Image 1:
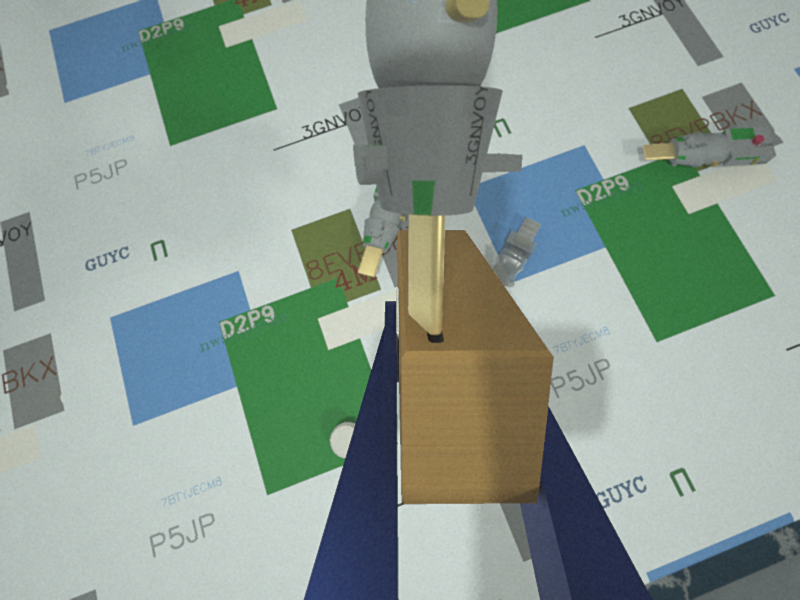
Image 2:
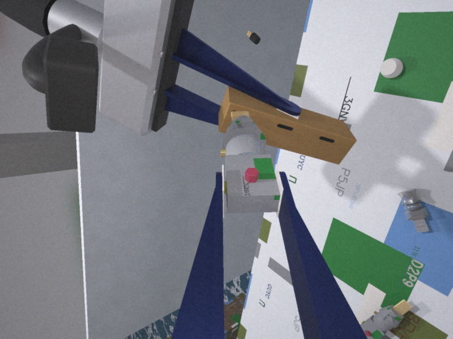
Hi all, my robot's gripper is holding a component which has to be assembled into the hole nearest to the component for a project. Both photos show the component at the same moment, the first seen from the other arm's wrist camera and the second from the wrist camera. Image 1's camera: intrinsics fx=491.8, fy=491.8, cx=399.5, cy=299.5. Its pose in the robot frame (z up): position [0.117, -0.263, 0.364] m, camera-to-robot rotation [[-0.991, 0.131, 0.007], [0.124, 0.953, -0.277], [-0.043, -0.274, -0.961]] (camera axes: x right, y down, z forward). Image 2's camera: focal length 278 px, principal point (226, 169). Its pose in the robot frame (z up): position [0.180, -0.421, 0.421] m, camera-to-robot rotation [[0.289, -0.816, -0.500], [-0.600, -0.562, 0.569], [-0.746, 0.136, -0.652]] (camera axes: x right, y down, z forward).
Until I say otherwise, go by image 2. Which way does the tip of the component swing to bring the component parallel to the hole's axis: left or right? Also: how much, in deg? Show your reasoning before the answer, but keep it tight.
Tip at (239, 112)
50 mm back along its center line: (245, 151)
If it were straight, that would be at (244, 151)
The difference has a component of 0.9 px right
At about 1.64 px/mm, that's 0.9 / 1.64 = 0.5 mm
Its tail end leans asin(0.5 / 50) = 1° that way, so its tip points left
=> Right, 1 degree
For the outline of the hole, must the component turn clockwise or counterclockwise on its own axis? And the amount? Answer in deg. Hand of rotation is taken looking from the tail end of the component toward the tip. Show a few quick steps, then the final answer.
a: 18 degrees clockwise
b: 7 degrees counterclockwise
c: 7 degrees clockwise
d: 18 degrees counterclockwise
Across its tip, its midline runs from (231, 112) to (248, 112)
Matched to the hole, that would run from (232, 110) to (247, 114)
So it's rolled about 18° counterclockwise
=> a
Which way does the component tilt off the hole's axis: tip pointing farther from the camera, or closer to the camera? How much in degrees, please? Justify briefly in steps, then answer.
If it were straight, the component would be seen about 28° from end-on
It's seen about 28° from end-on
Its tail end leans 28 - 28 = 0°
=> 0 degrees
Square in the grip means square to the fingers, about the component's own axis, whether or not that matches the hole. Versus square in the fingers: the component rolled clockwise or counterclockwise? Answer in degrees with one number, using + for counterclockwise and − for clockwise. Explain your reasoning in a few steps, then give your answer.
Across its tip, its midline runs from (231, 112) to (248, 112)
Square in the fingers, that would run from (231, 112) to (248, 112)
So it's rolled about 0°
=> 0
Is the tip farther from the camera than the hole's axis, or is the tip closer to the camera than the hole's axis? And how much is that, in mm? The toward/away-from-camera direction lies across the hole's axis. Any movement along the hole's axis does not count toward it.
Closer, 2.4 mm
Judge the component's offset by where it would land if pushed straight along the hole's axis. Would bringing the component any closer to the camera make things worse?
Yes
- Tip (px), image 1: (424, 322)
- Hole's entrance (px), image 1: (433, 328)
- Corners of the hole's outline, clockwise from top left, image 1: (424, 316), (438, 316), (444, 342), (428, 343)
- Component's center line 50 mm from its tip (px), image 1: (429, 32)
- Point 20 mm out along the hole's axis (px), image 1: (436, 227)
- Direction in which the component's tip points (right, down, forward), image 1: [0.00, 0.95, 0.32]
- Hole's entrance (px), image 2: (240, 114)
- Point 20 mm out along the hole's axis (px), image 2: (242, 127)
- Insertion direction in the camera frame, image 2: [-0.02, -0.63, 0.77]
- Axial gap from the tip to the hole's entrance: 1.8 mm
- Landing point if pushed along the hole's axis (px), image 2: (239, 111)
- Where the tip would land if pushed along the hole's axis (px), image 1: (424, 331)
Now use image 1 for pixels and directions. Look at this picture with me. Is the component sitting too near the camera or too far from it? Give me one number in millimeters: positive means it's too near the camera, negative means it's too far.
+1.5 mm
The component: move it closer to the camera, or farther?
Farther
